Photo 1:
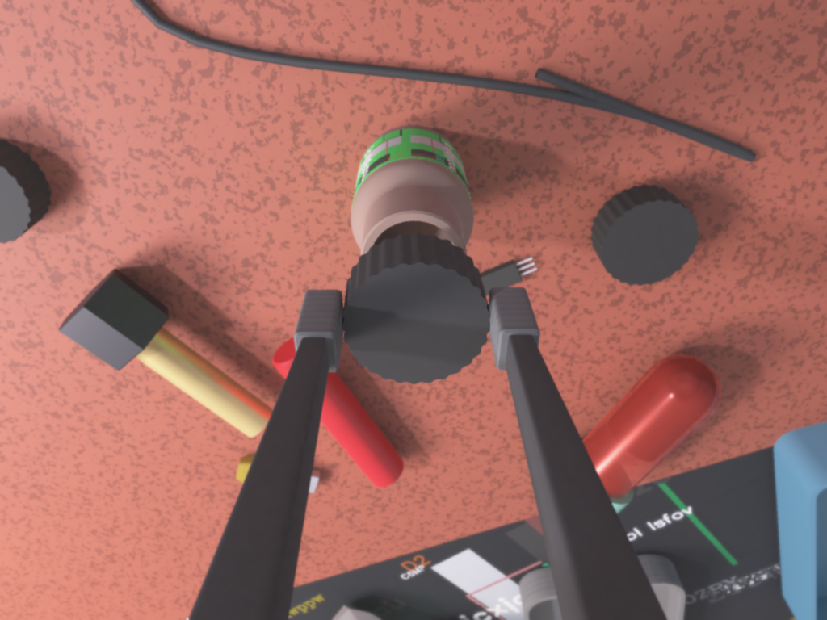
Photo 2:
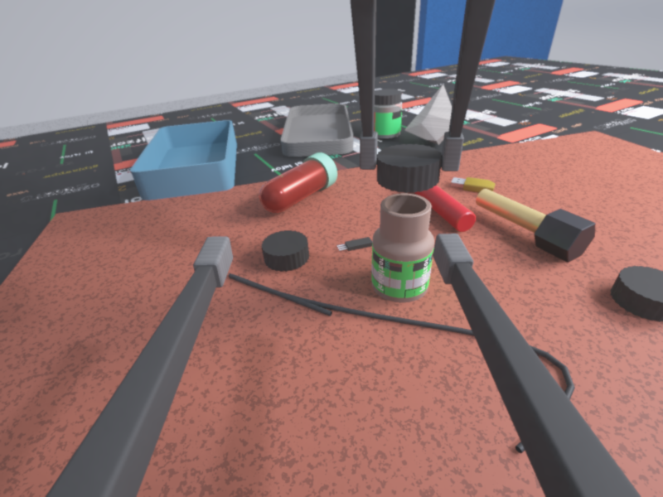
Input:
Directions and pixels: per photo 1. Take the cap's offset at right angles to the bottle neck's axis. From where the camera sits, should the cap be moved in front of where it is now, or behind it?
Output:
in front
